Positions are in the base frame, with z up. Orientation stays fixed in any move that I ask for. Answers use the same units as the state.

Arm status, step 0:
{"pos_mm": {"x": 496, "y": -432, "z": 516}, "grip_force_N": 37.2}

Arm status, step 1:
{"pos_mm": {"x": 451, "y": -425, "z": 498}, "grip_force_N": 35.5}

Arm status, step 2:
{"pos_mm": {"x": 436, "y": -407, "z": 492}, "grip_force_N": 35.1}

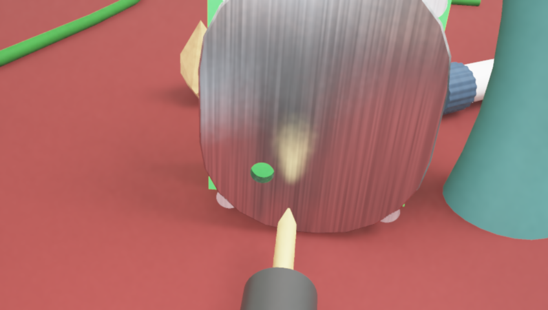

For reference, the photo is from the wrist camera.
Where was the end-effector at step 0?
{"x": 496, "y": -432, "z": 516}
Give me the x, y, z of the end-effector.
{"x": 436, "y": -407, "z": 492}
